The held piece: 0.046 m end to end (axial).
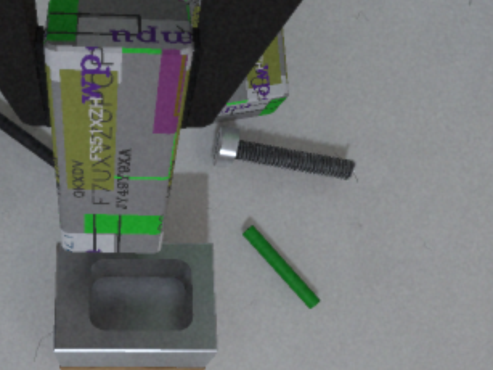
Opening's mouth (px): [140, 294]
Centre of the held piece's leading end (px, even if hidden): [111, 228]
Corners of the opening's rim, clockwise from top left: [89, 258], [191, 259], [193, 330], [88, 330]
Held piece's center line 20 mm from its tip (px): [114, 158]
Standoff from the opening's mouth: 16 mm
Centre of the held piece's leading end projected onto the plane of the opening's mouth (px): [111, 255]
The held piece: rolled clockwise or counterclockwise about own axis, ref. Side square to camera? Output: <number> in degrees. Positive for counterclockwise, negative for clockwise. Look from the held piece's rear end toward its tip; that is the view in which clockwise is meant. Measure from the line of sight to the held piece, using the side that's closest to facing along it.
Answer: 1
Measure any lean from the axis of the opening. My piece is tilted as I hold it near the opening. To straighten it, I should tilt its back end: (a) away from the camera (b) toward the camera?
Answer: b
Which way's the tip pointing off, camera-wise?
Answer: Toward the camera.
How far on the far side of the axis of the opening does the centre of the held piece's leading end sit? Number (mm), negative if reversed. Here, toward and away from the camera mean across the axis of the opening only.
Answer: 10
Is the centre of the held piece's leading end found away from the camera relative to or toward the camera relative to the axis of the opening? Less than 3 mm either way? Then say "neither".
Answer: Away
